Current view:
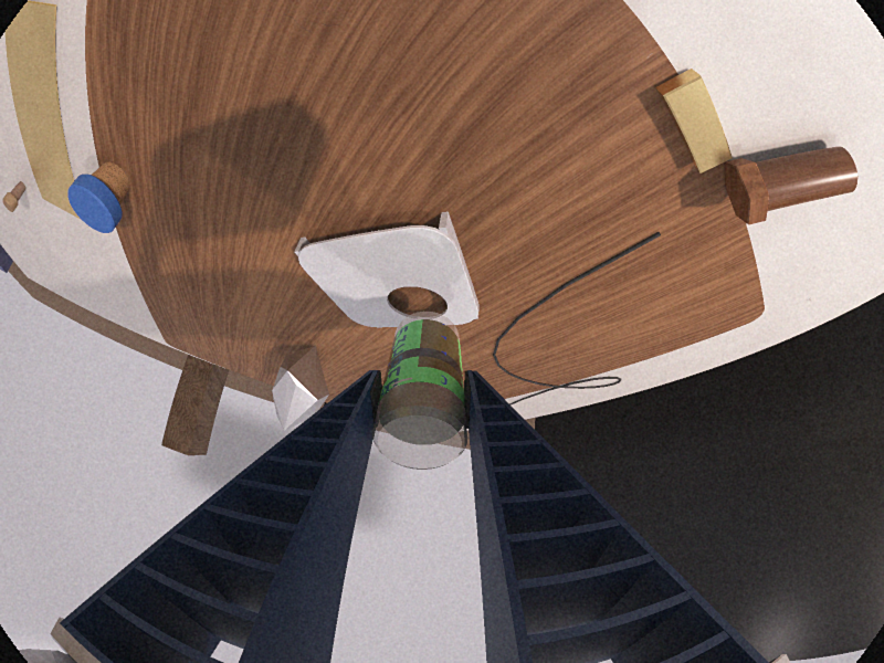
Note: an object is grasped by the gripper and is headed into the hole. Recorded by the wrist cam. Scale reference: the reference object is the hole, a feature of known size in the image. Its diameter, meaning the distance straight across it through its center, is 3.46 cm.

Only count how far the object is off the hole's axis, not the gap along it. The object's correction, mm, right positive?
-8.0 mm
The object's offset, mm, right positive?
8.0 mm
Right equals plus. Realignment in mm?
-8.0 mm
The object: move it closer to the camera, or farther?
Farther
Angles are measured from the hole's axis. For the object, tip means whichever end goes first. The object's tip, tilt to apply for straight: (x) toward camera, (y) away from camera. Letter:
x
